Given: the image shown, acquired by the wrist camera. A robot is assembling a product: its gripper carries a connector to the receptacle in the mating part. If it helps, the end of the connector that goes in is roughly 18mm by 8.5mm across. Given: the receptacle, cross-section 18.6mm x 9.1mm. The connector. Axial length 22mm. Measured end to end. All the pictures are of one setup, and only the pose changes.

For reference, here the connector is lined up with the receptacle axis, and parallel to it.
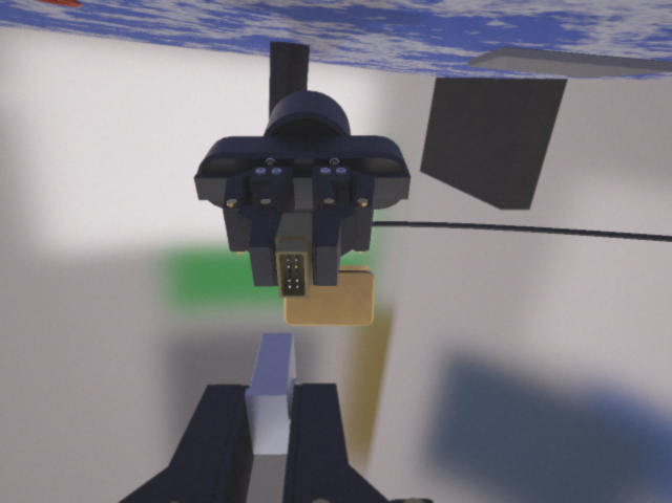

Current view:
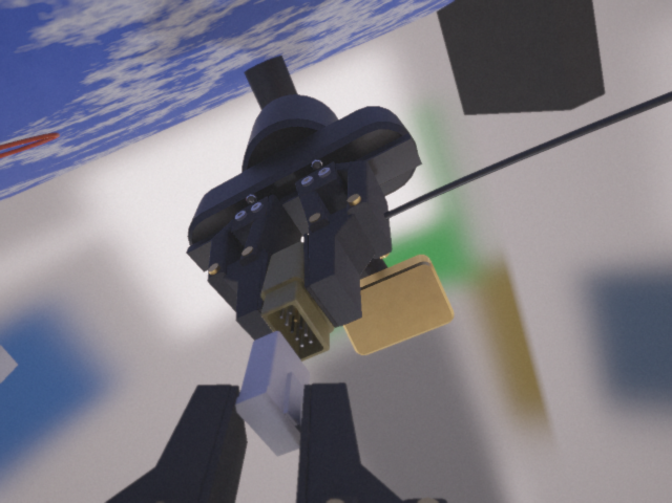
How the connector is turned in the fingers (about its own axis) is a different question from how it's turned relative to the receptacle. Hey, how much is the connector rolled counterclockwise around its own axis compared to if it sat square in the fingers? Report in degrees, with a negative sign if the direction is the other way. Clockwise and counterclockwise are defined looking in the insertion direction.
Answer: 27
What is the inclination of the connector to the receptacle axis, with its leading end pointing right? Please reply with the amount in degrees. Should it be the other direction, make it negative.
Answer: 0
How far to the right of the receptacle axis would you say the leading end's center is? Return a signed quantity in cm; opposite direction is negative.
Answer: -0.30
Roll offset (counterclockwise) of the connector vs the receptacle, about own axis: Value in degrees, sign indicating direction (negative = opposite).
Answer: 0
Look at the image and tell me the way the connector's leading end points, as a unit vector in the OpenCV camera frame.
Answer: [-0.02, -0.46, 0.89]

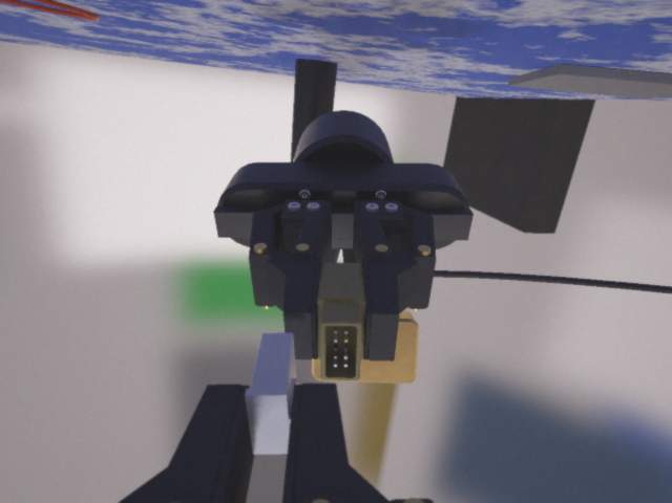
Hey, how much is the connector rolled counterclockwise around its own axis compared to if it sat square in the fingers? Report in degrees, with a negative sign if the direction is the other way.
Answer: 0
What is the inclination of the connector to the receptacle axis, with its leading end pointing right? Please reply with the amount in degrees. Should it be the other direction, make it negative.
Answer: -2
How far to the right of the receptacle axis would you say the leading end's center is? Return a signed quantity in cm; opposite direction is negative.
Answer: -1.69
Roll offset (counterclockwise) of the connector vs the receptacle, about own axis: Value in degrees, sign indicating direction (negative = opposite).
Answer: 0
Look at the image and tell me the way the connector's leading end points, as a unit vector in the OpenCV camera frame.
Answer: [-0.02, -0.46, 0.89]

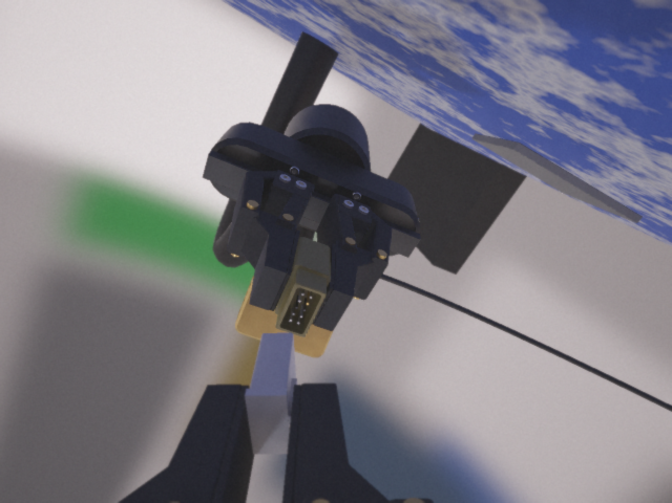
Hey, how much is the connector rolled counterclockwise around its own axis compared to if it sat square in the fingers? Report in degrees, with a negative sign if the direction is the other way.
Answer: 0
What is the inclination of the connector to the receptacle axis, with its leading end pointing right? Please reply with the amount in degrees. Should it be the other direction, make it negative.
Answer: 0
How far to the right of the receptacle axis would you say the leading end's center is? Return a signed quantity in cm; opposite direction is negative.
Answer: -0.45
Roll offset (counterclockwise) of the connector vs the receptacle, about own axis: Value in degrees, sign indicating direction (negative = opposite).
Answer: 23
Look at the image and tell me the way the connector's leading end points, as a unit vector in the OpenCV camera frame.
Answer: [-0.02, -0.46, 0.89]

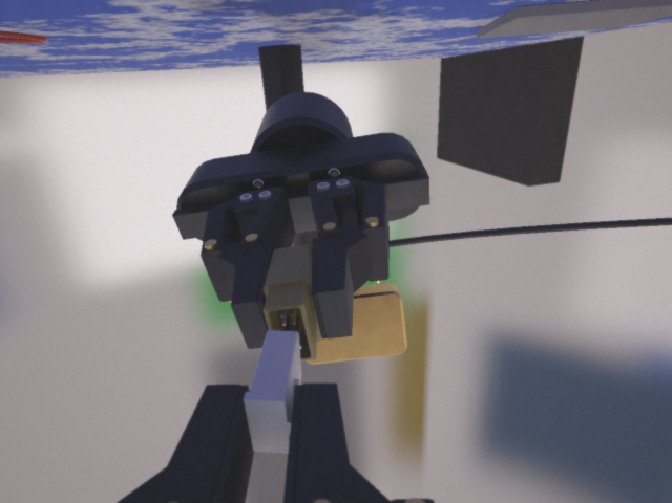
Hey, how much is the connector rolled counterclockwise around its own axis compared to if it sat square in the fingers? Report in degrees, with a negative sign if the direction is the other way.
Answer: 0
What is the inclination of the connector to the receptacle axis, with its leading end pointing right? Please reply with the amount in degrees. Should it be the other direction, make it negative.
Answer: 4
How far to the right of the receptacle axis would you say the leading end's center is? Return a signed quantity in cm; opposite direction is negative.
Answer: -0.08
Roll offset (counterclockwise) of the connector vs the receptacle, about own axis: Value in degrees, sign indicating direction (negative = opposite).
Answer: -8
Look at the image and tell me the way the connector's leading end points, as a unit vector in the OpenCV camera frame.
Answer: [0.07, -0.53, 0.84]

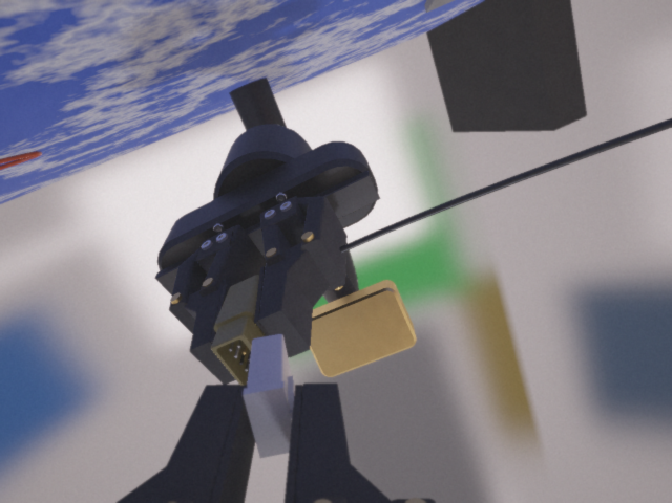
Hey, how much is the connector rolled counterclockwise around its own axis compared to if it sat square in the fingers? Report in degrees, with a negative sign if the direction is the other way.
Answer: 7
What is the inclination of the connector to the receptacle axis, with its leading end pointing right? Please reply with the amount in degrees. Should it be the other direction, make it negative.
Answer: -5
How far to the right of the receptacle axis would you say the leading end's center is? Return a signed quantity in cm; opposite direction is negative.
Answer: 0.81
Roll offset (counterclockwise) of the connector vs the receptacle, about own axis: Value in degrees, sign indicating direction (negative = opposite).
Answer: -19
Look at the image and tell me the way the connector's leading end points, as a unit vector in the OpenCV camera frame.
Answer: [-0.13, -0.37, 0.92]
